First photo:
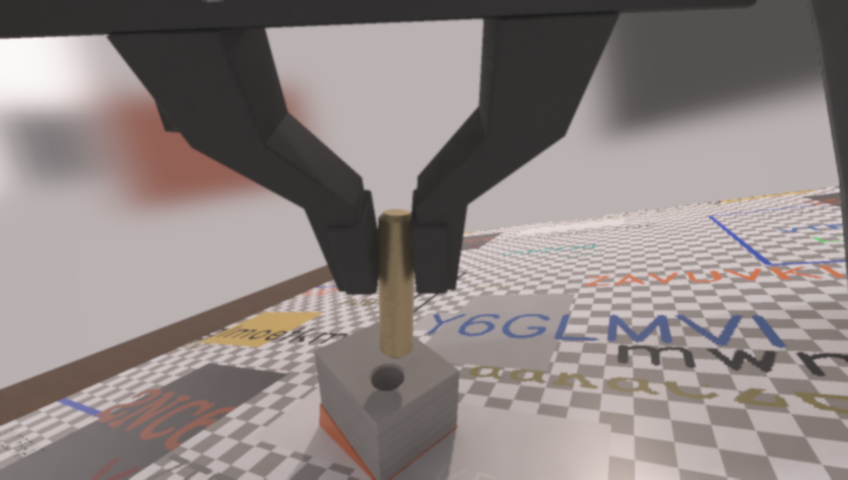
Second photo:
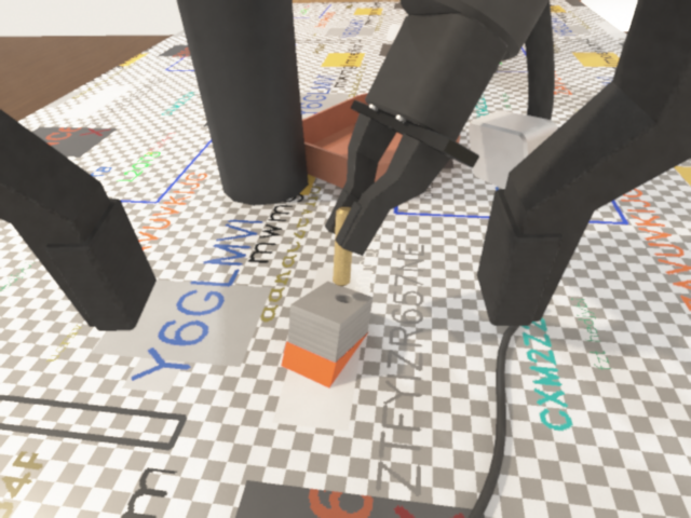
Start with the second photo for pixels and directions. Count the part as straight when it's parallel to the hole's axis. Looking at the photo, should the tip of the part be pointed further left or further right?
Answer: It should be pointed further left.
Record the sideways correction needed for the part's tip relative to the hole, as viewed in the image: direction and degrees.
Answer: Left, 3°
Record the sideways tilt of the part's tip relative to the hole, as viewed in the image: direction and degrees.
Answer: Right, 3°
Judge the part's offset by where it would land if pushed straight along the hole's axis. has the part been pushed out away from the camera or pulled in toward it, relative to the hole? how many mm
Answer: pushed out away from the camera, 1.7 mm
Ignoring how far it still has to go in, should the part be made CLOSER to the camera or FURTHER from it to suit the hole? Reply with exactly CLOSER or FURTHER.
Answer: CLOSER
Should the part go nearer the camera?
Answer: Yes
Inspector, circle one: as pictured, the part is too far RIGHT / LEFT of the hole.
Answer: Left
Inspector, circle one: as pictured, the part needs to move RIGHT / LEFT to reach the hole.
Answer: Right
